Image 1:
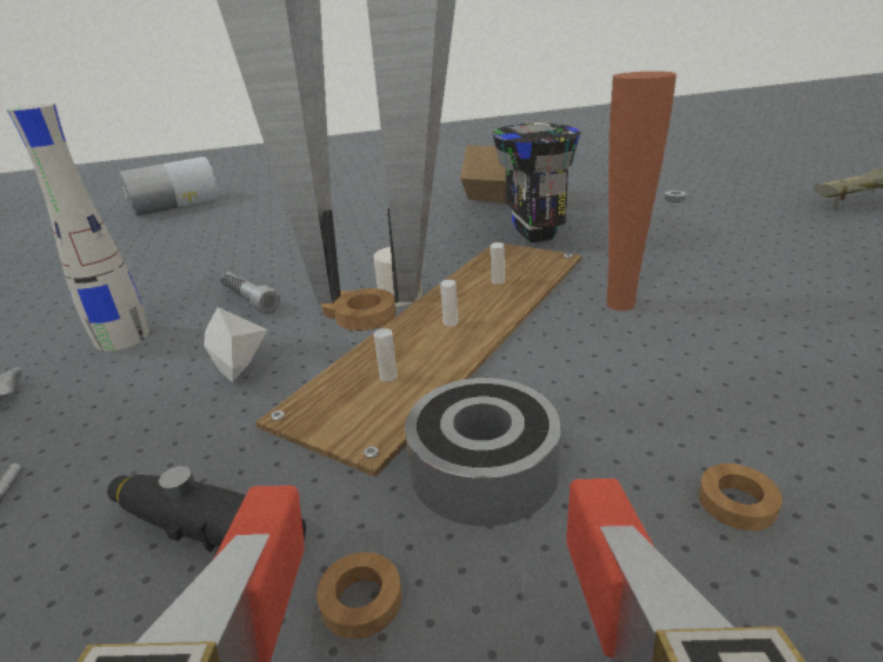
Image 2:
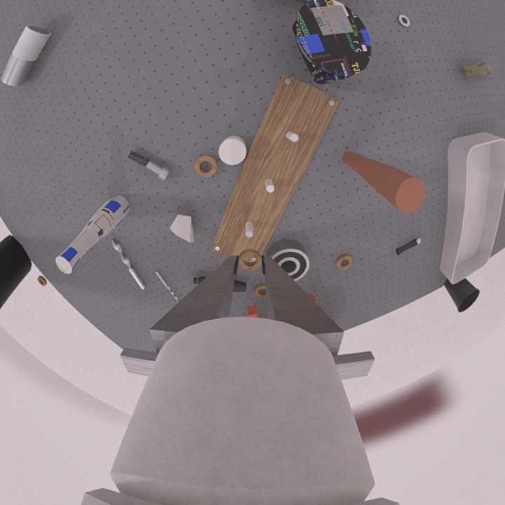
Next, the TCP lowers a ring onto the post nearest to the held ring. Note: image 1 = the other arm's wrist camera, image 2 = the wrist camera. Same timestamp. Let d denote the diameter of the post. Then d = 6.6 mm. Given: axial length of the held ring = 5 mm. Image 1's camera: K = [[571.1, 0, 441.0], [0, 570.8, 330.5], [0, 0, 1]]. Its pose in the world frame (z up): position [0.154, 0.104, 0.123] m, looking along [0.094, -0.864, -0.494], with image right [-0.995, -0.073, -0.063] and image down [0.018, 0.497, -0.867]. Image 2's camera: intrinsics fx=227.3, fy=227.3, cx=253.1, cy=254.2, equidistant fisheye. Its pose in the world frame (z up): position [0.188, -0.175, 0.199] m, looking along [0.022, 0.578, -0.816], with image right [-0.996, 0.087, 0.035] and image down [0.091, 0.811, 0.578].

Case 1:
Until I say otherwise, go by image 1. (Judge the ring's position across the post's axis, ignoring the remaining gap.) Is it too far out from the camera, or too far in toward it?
Too far in toward the camera, 14.4 mm.
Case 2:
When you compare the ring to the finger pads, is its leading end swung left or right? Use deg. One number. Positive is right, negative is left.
-1.8
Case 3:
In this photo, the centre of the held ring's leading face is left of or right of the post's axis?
Left
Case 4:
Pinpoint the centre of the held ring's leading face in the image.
(366, 316)
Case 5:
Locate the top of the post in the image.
(382, 332)
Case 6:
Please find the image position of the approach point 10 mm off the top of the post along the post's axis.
(379, 307)
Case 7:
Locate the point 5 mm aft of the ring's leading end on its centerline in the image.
(364, 302)
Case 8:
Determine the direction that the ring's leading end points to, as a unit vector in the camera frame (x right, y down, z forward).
[0.07, 0.86, 0.50]
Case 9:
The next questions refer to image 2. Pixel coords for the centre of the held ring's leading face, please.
(250, 257)
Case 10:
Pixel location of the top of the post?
(249, 234)
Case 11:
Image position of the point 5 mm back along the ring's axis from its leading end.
(250, 261)
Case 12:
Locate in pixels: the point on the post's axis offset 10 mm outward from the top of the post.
(249, 240)
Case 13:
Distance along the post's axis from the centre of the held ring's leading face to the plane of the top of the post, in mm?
14.9 mm
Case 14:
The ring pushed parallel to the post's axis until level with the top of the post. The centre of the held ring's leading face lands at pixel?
(249, 248)
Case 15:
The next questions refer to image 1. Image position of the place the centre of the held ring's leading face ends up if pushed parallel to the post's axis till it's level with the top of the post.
(371, 355)
